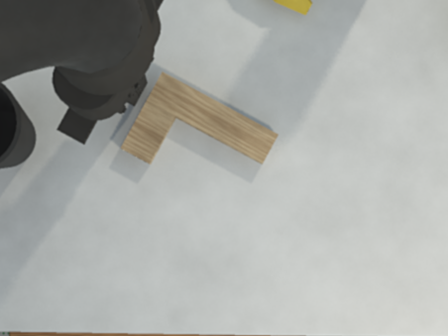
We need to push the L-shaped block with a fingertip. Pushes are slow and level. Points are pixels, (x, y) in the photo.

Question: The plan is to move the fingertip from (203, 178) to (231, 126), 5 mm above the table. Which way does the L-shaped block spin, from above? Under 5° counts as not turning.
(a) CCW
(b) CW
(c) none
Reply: a
